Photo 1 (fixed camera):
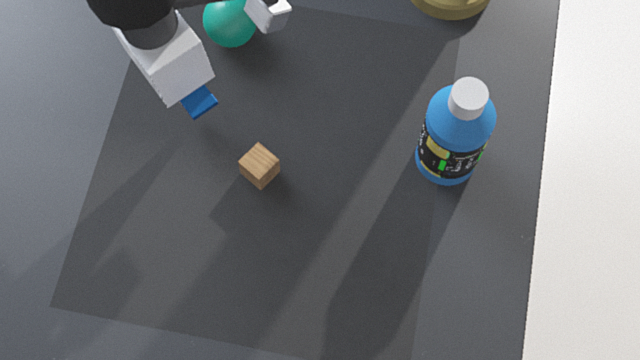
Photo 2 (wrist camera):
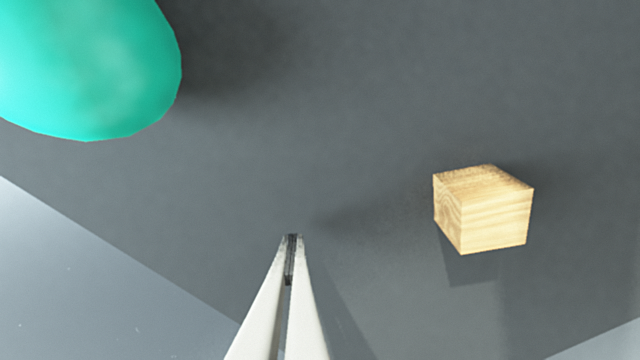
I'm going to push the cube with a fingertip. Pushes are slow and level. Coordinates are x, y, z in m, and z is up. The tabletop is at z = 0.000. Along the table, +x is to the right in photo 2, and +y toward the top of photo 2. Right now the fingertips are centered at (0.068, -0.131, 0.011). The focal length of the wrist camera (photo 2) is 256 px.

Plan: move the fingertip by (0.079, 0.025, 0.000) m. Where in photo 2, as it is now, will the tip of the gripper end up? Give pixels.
(481, 188)

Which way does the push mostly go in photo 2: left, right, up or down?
right

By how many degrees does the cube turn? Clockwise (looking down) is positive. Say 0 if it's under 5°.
31

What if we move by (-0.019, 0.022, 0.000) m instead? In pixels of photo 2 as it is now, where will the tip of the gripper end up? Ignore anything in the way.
(246, 195)
